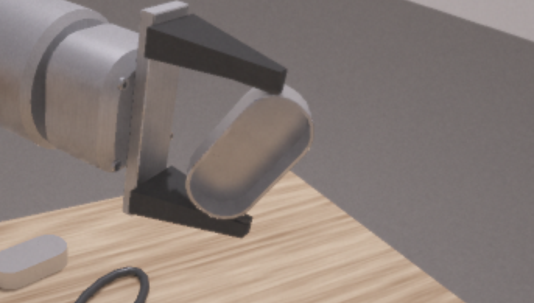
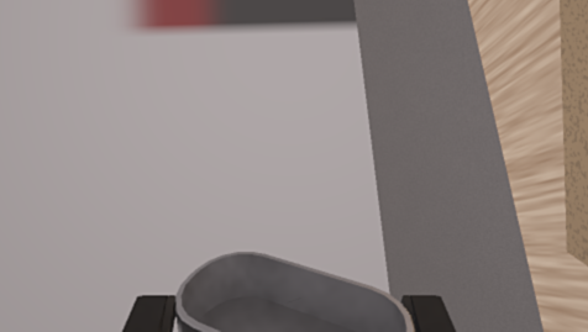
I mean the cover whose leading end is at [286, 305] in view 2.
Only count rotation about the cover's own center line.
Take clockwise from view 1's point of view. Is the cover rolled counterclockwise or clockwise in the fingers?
clockwise
